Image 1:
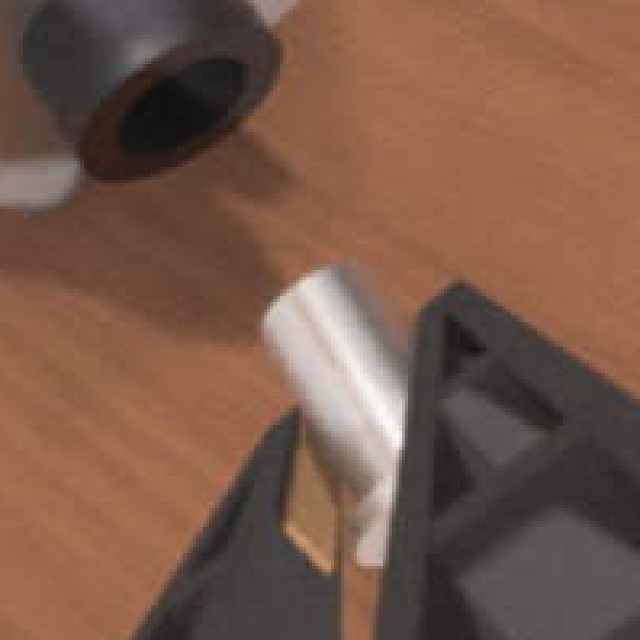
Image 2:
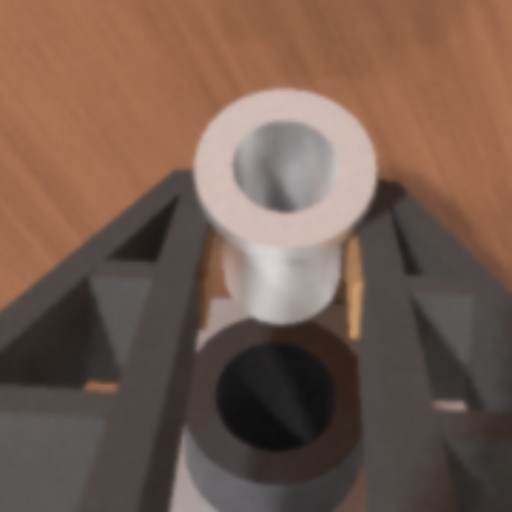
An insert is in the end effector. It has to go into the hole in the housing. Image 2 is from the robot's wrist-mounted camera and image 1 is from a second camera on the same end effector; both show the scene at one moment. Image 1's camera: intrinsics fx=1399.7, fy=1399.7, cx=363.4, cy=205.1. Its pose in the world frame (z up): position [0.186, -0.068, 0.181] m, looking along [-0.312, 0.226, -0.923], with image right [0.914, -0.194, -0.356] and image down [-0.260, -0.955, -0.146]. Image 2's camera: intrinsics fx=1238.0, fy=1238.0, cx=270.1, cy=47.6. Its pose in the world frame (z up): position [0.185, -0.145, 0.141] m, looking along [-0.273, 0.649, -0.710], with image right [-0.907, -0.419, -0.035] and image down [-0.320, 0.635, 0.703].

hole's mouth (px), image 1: (183, 107)
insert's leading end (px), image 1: (320, 306)
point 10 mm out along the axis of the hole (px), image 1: (238, 189)
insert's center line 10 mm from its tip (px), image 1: (375, 396)
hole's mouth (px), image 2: (276, 395)
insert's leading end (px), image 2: (282, 268)
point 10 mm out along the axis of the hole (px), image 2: (278, 348)
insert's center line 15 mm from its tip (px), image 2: (284, 200)
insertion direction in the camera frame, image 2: [-0.02, 0.71, 0.70]
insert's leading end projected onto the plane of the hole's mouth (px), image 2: (276, 385)
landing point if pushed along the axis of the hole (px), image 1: (189, 110)

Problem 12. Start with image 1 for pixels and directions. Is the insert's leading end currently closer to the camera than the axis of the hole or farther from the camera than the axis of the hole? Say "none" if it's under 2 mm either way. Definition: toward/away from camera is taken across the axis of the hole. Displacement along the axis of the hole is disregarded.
none

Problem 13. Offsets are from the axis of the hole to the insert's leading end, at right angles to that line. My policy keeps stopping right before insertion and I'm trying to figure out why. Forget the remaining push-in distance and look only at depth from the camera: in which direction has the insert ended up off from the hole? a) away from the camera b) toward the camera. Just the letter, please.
a

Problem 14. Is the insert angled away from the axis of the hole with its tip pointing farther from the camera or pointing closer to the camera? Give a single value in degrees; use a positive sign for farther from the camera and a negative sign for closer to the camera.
+10

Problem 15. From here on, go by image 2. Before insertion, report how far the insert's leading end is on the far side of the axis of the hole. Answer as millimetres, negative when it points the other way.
+1.2

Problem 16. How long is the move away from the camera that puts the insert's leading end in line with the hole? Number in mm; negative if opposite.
-1.2
